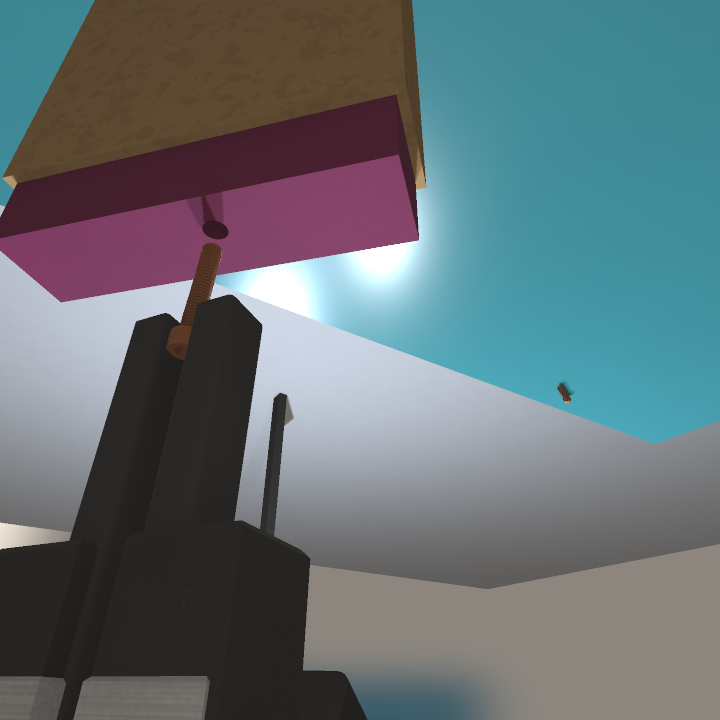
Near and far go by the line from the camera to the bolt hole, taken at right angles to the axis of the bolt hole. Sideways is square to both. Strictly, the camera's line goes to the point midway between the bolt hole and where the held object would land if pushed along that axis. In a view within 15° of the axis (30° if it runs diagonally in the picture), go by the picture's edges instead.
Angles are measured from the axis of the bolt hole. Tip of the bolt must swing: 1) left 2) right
1

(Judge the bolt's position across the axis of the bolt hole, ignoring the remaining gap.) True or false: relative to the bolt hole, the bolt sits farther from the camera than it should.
True

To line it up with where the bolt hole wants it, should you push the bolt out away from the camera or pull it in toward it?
Pull in

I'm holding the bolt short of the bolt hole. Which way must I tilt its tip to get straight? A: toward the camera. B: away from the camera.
A
